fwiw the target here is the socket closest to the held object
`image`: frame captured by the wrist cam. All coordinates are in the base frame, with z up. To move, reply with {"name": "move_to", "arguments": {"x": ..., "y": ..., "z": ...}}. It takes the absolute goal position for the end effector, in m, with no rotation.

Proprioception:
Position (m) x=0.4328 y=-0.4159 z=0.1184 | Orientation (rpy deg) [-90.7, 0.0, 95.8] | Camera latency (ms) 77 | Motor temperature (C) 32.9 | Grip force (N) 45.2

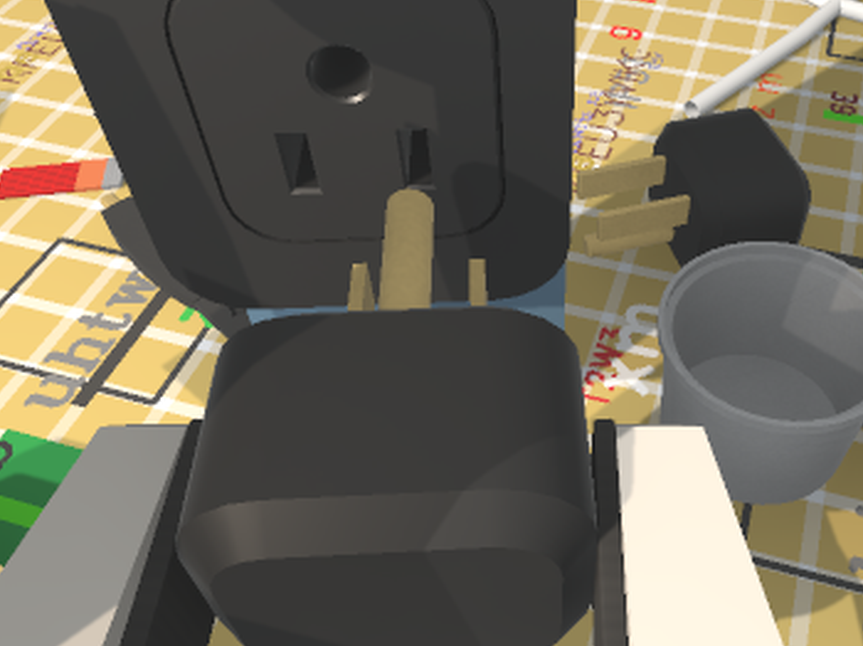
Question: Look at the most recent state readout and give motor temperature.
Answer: 32.9 C
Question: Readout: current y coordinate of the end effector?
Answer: -0.4159 m
